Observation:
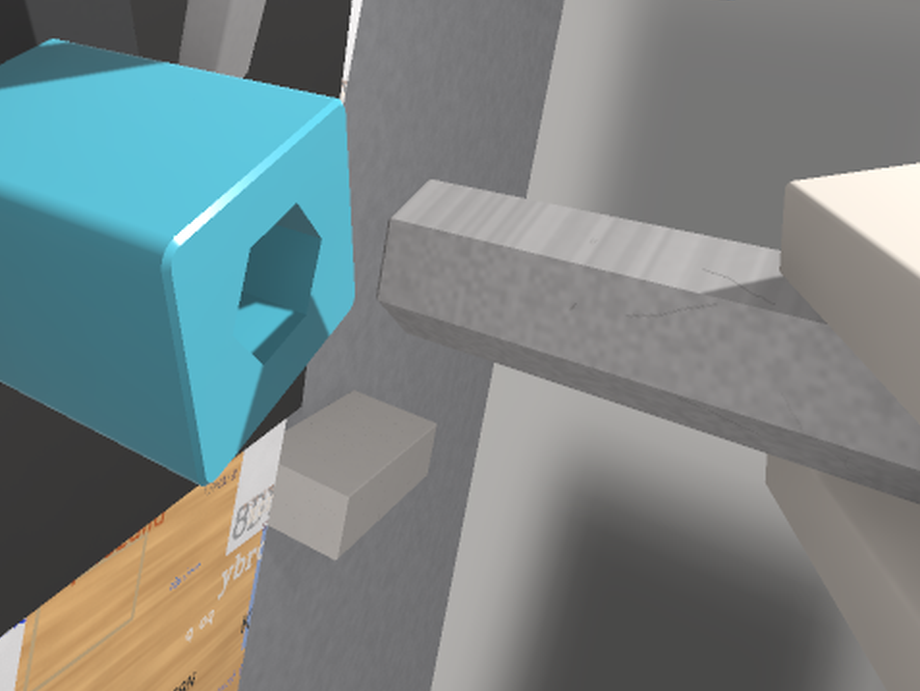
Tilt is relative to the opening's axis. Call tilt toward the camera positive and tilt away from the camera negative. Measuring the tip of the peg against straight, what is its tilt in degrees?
-8°
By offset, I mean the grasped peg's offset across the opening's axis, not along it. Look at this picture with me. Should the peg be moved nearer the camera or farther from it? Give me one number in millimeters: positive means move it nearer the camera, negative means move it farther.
+5 mm
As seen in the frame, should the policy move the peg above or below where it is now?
Below
